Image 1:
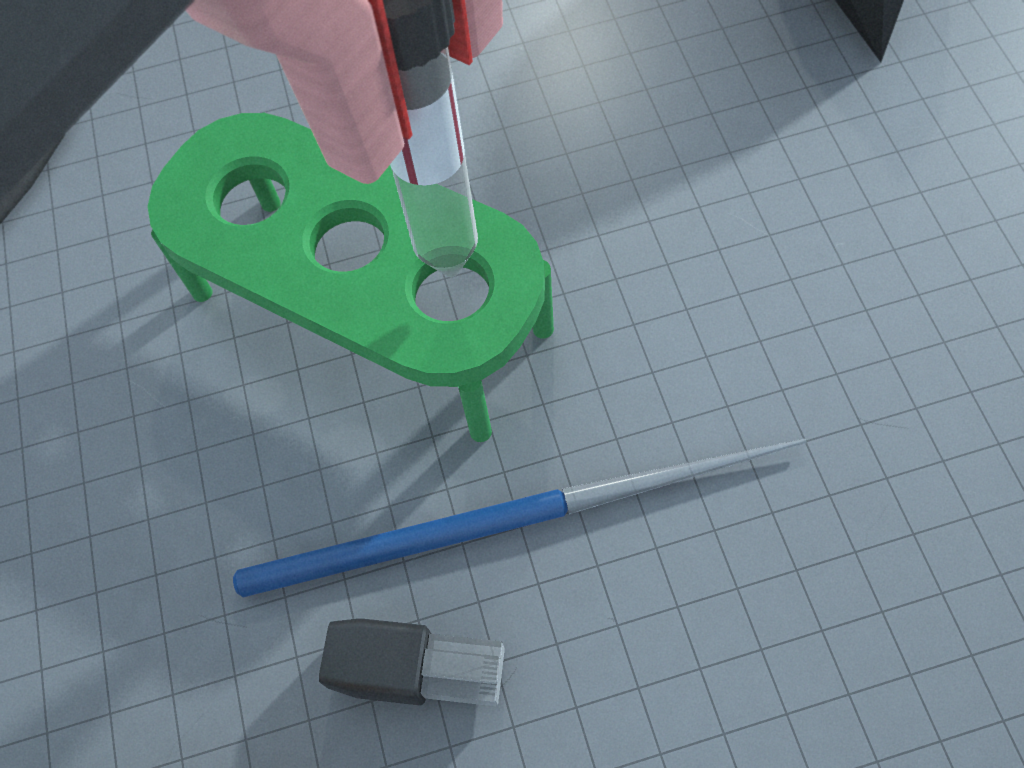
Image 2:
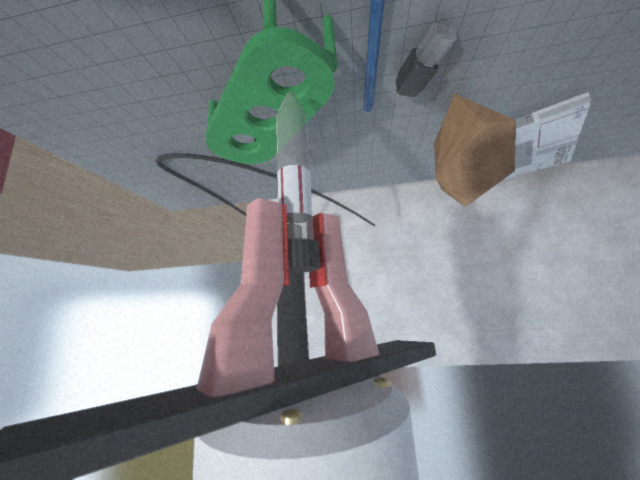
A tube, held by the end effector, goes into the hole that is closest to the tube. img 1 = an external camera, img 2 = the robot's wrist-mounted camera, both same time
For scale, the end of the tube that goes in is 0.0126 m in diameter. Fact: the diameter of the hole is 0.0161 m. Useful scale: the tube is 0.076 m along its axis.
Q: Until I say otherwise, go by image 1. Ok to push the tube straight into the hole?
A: Yes. It's lined up and straight, so push it straight in.
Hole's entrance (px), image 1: [449, 284]
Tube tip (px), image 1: [451, 270]
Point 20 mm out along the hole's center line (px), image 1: [437, 229]
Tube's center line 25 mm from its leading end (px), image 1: [435, 197]
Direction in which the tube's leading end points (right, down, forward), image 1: [0.06, 0.42, 0.90]
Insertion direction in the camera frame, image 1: [0.06, 0.42, 0.90]
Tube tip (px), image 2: [290, 94]
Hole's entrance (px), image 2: [288, 84]
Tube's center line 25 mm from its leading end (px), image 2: [292, 146]
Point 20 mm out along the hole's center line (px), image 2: [290, 123]
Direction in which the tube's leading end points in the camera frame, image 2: [-0.06, -0.97, 0.25]
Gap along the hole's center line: 6.3 mm
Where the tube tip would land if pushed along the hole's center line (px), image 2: [290, 82]
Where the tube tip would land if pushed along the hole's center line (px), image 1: [454, 286]
